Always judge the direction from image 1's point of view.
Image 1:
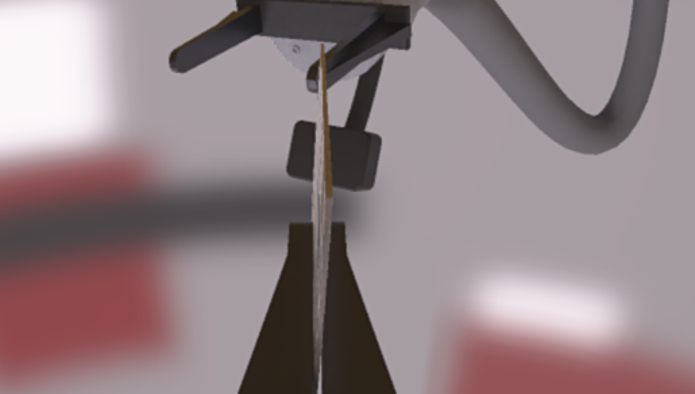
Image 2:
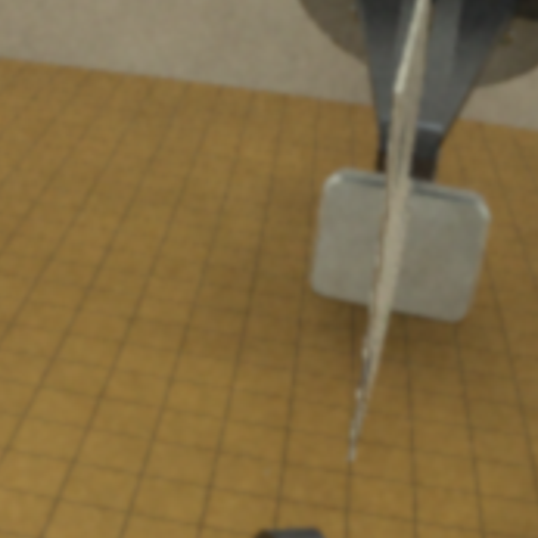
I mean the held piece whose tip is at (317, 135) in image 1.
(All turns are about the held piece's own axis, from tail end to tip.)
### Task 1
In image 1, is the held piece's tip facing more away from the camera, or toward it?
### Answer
Away
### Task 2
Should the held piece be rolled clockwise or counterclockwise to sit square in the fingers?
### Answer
Counterclockwise
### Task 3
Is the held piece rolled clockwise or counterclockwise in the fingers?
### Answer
Clockwise
